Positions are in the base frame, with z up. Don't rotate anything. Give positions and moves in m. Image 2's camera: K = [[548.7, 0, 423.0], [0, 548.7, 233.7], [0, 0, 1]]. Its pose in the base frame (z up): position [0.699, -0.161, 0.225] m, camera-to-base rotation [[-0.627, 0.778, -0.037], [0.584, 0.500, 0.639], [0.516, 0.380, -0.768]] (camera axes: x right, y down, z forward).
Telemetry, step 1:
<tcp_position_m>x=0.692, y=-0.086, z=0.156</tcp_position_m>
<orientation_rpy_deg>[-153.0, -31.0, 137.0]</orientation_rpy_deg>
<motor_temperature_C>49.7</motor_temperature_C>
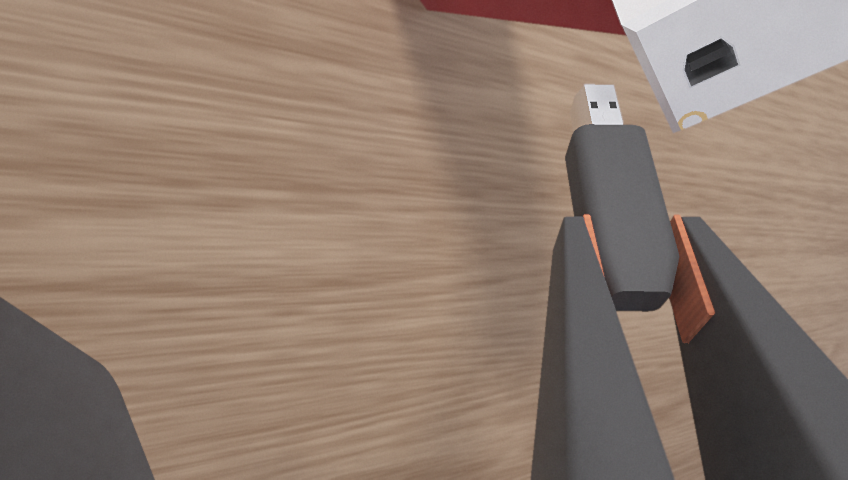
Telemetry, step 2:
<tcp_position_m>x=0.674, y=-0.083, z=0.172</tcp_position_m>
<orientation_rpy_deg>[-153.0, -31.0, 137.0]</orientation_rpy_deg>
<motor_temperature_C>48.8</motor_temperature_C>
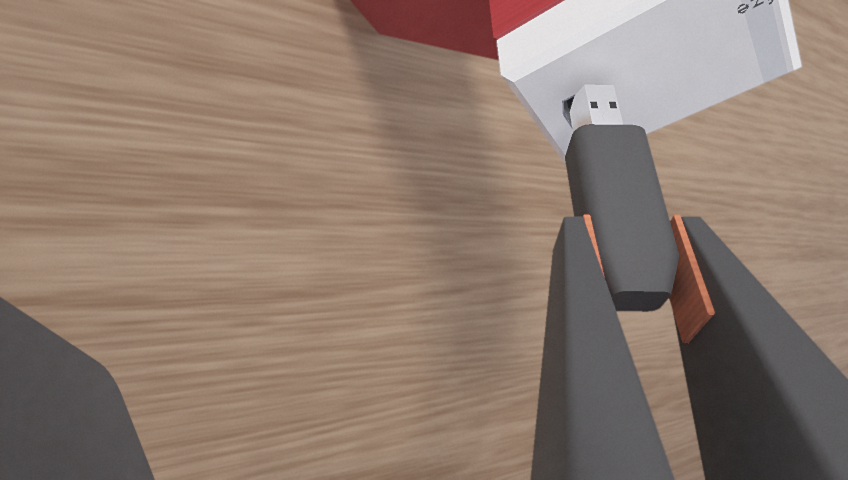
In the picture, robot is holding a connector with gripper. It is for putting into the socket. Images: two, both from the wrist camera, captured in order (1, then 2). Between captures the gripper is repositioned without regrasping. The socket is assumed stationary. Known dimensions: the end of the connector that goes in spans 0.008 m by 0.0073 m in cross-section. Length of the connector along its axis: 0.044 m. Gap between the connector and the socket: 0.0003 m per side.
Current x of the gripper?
0.674

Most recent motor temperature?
48.8 C

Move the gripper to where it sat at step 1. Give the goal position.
x=0.692, y=-0.086, z=0.156

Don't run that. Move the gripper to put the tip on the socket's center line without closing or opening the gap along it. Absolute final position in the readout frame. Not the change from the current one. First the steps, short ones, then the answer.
Now at x=0.674, y=-0.083, z=0.172
Move by x=0.002, y=0.003, z=-0.002
x: 0.674 + 0.002 = 0.676
y: -0.083 + 0.003 = -0.080
z: 0.172 - 0.002 = 0.170
Answer: x=0.676, y=-0.080, z=0.170
